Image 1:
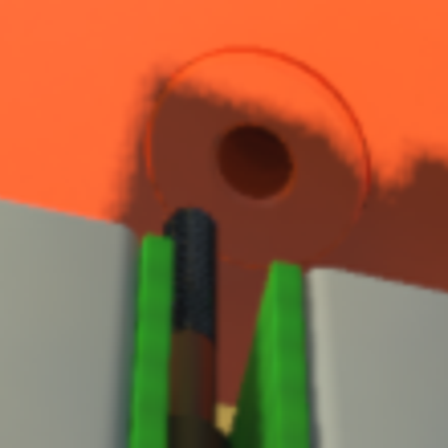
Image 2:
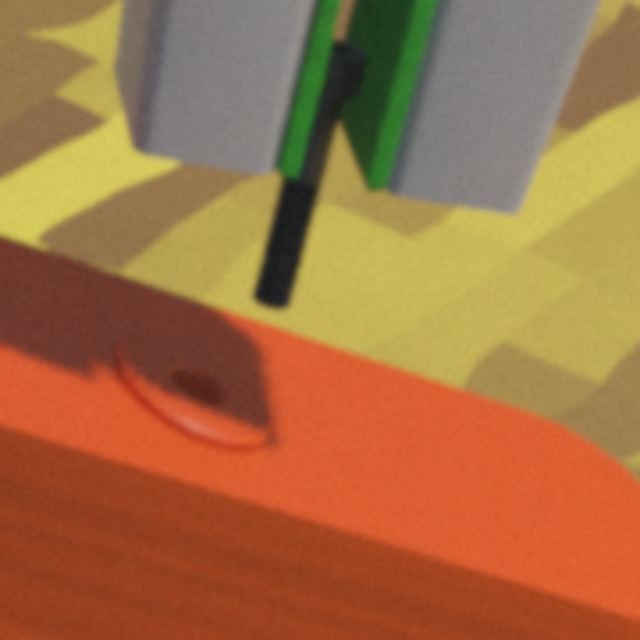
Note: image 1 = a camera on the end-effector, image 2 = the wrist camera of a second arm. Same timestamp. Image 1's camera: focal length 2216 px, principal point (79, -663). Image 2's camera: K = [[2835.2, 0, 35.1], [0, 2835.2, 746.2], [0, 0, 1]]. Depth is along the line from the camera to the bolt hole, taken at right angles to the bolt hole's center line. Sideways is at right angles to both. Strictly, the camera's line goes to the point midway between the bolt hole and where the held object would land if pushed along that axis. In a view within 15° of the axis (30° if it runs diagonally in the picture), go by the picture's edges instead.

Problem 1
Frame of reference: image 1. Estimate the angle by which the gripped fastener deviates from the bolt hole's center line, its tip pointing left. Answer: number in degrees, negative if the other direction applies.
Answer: +15
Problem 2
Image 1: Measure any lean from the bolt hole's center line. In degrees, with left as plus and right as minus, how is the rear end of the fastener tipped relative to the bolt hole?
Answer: -15°
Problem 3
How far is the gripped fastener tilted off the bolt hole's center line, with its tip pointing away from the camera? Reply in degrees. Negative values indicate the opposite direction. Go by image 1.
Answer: -1
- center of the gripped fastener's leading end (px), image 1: (190, 229)
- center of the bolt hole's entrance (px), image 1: (252, 165)
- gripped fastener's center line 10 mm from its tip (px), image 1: (187, 363)
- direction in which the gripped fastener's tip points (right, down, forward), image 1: [0.06, -0.25, 0.97]
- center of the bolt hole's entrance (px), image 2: (199, 384)
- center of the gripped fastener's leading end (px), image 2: (270, 301)
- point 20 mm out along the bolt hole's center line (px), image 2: (336, 152)
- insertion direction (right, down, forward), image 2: [-0.44, 0.72, 0.53]
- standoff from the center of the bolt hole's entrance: 8.0 mm
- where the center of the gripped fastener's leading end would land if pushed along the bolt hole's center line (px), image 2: (217, 391)
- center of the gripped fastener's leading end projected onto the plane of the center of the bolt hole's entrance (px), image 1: (227, 156)
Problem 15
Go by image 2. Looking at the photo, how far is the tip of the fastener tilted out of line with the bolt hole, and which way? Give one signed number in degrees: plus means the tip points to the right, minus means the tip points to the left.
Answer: 16°
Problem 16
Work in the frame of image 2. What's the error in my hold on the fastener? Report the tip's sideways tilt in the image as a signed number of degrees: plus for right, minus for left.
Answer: 16°
